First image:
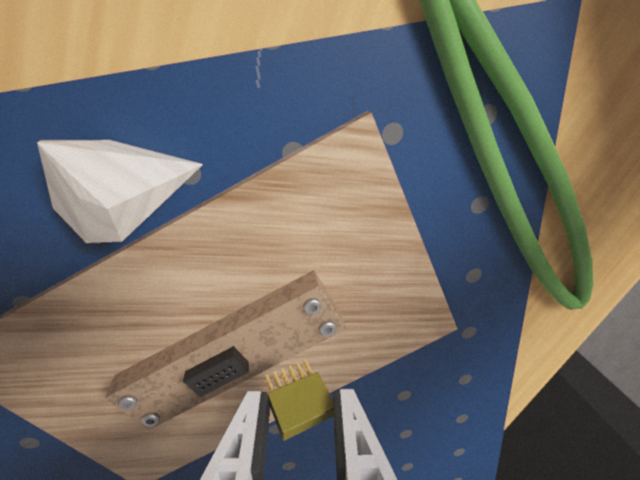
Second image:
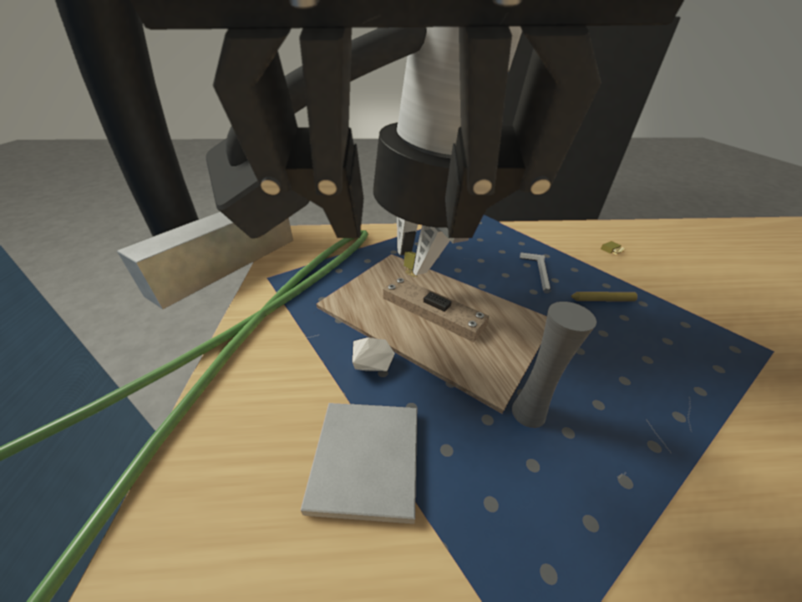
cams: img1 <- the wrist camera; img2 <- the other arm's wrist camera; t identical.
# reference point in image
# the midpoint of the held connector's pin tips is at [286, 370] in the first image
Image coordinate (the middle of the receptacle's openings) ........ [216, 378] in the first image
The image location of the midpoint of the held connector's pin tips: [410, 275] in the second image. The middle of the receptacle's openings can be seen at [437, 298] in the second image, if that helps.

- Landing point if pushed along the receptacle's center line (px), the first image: [282, 344]
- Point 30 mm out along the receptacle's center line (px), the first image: [207, 466]
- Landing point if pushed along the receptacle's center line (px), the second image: [410, 286]
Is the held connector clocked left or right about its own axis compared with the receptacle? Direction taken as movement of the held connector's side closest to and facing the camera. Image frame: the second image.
Left
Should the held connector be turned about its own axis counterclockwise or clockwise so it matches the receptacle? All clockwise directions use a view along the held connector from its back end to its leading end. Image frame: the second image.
Counterclockwise
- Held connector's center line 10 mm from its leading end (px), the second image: [412, 263]
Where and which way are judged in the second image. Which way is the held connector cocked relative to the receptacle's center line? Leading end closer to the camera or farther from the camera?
Closer
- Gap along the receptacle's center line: 0.0110 m
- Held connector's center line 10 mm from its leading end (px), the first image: [298, 399]
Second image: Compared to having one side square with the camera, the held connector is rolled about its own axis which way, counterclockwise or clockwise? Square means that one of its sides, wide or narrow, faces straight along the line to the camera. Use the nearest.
Counterclockwise
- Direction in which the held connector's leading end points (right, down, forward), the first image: [-0.44, -0.62, 0.65]
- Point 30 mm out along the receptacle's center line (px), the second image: [440, 266]
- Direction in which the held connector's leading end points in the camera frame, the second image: [-0.10, 0.95, 0.29]
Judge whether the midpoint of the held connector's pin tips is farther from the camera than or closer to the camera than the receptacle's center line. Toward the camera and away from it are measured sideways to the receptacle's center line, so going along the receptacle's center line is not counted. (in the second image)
Farther
